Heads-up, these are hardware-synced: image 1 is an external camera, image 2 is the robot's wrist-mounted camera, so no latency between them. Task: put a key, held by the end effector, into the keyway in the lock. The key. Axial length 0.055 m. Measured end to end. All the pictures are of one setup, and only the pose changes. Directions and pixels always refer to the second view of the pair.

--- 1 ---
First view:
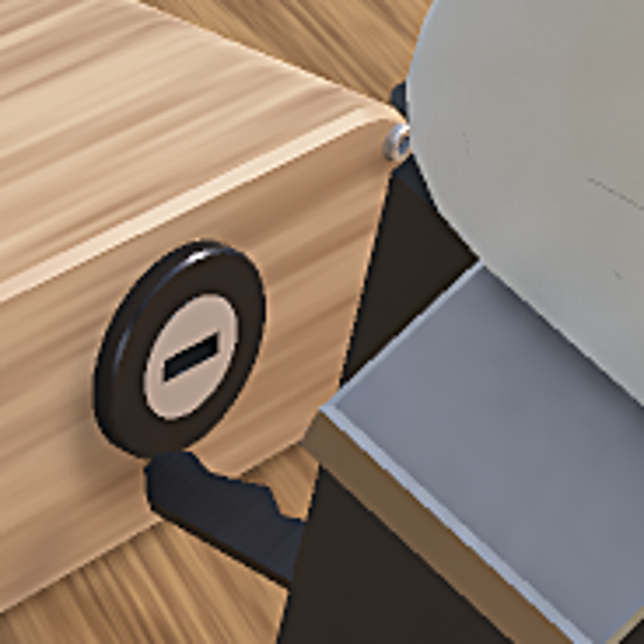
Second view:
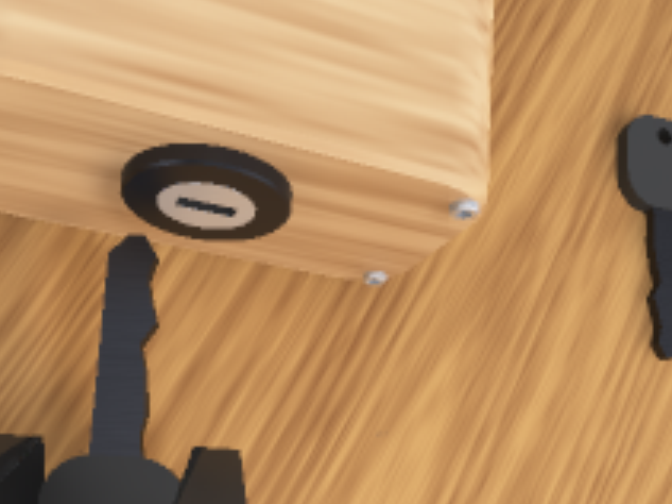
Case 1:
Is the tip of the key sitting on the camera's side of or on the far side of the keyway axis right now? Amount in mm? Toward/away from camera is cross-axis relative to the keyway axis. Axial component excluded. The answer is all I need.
Far side, 7.7 mm
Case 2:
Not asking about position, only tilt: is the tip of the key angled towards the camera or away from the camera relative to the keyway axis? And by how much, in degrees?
0 degrees
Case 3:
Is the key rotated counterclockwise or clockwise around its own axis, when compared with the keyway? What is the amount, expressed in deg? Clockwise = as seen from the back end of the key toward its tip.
Counterclockwise, 22 degrees
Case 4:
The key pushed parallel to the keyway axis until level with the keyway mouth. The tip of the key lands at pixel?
(140, 220)

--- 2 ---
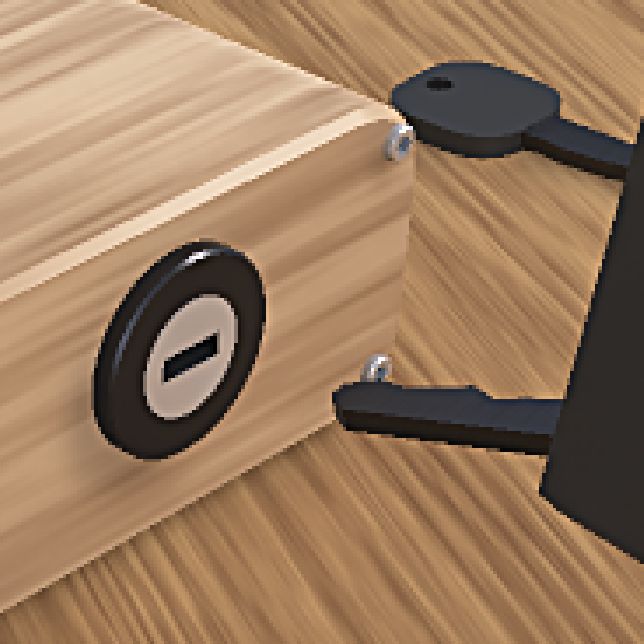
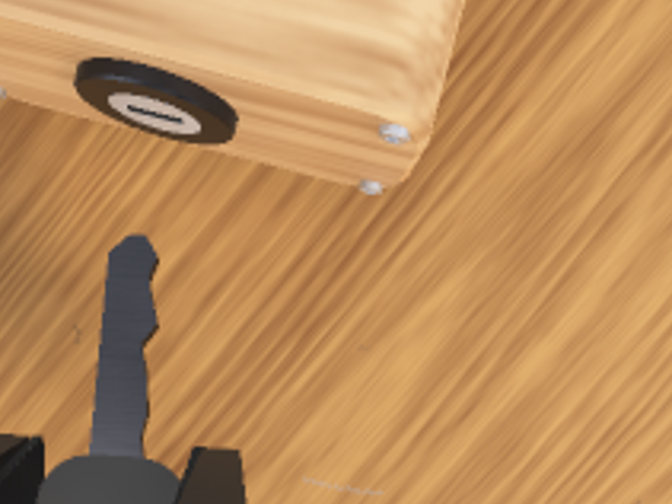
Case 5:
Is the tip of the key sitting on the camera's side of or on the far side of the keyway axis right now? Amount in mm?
Camera's side, 2.8 mm
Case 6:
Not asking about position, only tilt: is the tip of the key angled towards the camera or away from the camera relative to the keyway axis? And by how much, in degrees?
Away, 16 degrees
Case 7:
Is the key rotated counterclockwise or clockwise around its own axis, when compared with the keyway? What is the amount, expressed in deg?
0 degrees
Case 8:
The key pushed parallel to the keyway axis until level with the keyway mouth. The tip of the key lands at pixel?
(166, 112)

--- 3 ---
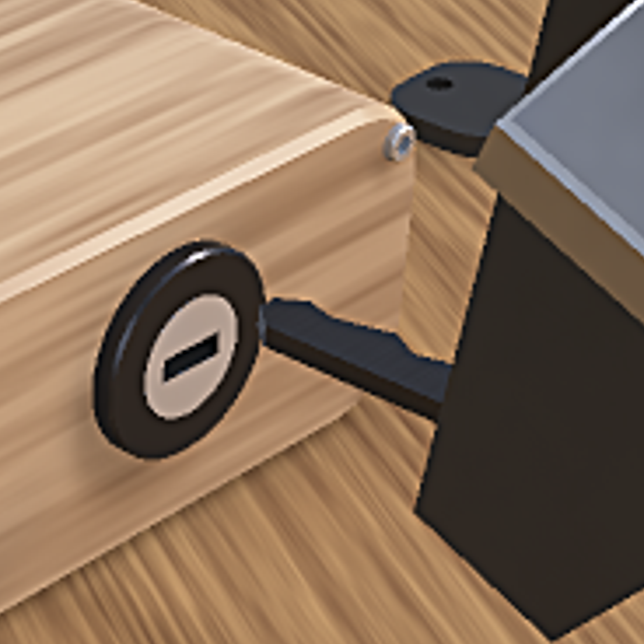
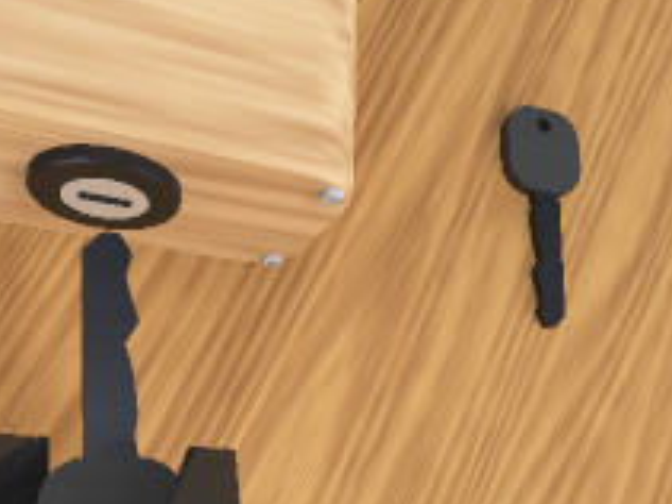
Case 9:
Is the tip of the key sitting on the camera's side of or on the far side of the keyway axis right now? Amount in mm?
Camera's side, 9.8 mm
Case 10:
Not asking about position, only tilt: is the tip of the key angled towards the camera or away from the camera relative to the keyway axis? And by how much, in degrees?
0 degrees
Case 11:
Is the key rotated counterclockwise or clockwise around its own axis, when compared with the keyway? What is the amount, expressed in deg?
Clockwise, 3 degrees
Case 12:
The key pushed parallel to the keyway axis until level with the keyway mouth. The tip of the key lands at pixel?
(112, 171)

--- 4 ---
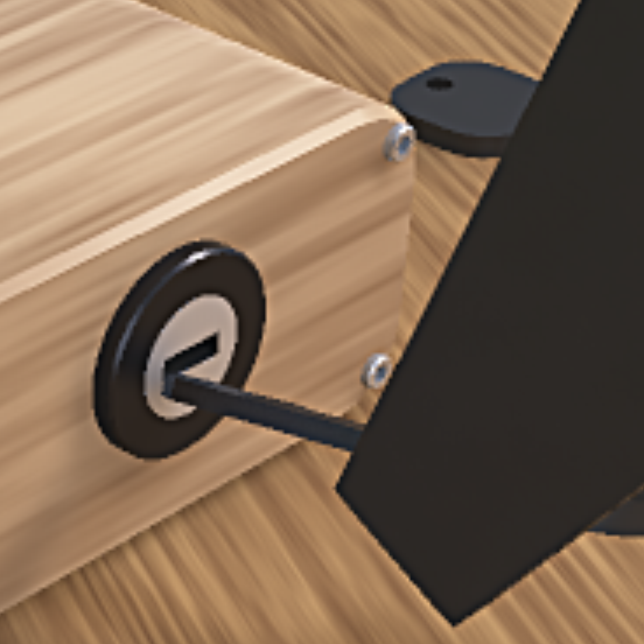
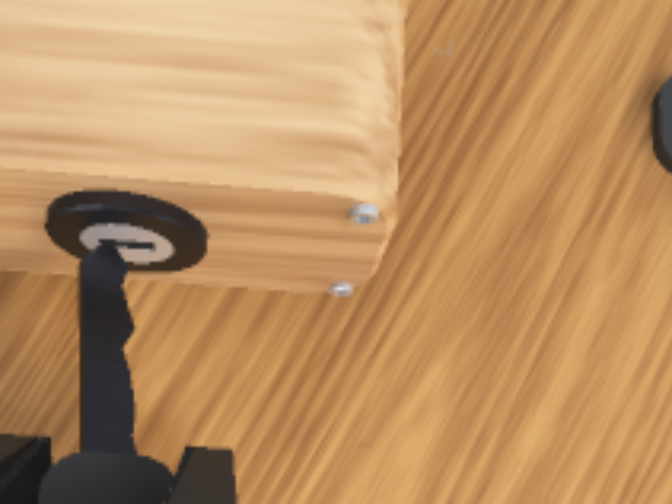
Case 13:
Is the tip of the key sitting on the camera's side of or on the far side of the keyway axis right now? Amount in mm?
Far side, 2.4 mm
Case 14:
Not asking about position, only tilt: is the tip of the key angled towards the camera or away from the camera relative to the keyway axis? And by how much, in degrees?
Away, 8 degrees
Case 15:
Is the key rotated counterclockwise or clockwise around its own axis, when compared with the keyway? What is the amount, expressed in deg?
Clockwise, 28 degrees
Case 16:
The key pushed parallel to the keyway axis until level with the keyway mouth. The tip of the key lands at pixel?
(106, 246)
